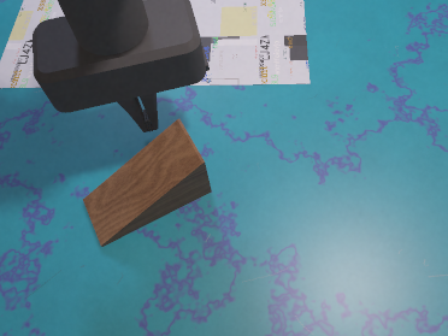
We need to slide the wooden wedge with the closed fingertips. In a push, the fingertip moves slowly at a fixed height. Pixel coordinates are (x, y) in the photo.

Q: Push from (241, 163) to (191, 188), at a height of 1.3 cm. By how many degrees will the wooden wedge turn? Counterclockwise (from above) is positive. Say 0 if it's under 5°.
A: -19
